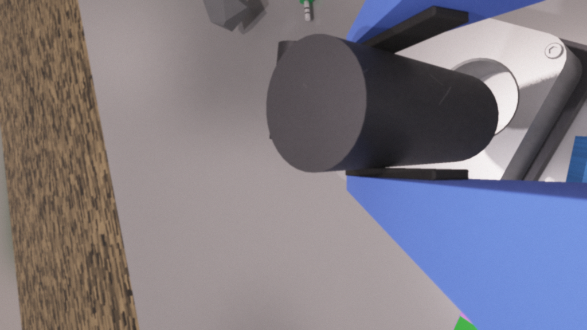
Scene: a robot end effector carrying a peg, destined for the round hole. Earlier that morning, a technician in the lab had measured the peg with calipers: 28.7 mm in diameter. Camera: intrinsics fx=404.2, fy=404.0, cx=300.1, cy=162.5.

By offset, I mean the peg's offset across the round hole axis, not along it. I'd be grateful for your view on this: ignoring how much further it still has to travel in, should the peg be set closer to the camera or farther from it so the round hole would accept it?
farther

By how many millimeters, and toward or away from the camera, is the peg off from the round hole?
14 mm toward the camera.

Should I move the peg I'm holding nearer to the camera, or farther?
I should move it farther.

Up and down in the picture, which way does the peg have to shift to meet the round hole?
Up

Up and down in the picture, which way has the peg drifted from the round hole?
Down

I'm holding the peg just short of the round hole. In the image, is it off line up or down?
down

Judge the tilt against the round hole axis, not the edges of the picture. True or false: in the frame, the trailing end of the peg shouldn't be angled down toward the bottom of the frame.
True
